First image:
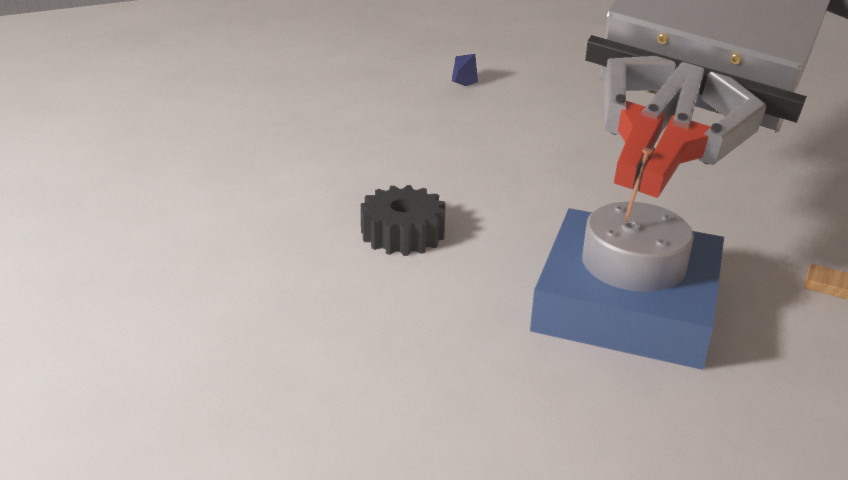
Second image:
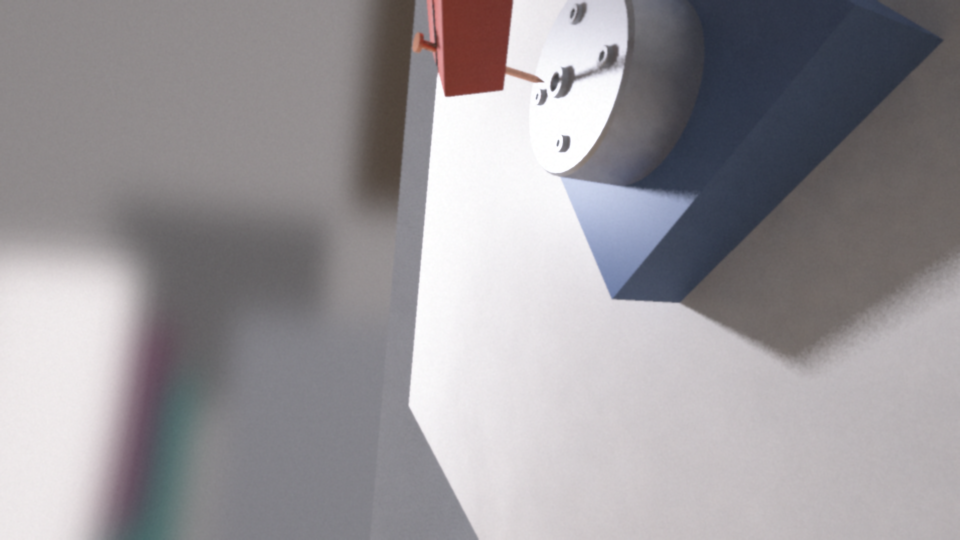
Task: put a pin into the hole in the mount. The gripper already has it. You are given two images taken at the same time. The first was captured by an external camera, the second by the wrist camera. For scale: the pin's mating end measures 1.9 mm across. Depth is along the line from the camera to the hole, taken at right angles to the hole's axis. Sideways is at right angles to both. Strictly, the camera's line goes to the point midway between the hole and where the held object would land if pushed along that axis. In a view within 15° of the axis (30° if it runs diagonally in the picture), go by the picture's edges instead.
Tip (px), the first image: (625, 223)
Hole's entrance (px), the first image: (631, 224)
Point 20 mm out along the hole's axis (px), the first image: (637, 184)
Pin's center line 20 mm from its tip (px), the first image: (637, 182)
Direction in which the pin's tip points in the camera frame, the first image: [-0.17, 0.87, 0.46]
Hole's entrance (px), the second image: (554, 81)
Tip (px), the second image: (544, 82)
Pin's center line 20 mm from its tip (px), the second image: (476, 60)
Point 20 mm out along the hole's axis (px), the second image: (479, 64)
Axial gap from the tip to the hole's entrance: 1.2 mm
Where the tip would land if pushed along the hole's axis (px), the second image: (549, 83)
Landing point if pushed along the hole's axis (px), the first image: (624, 225)
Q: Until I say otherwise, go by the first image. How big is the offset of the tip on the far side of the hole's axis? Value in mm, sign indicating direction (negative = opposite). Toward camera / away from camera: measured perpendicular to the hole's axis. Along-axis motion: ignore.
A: -1.6
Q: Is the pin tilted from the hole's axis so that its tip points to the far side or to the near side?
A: Near side
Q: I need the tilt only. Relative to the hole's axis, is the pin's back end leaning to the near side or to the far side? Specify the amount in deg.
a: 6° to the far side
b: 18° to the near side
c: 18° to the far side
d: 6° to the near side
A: a
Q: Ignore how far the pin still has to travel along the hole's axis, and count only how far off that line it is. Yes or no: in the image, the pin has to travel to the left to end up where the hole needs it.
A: No
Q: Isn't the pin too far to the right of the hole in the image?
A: No
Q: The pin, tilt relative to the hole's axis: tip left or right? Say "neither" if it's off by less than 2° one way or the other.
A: Left
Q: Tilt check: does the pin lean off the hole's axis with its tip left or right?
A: Left
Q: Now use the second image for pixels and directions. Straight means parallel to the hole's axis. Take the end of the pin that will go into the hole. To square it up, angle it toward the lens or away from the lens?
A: Toward the lens
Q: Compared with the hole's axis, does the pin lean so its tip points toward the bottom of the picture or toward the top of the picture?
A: Down
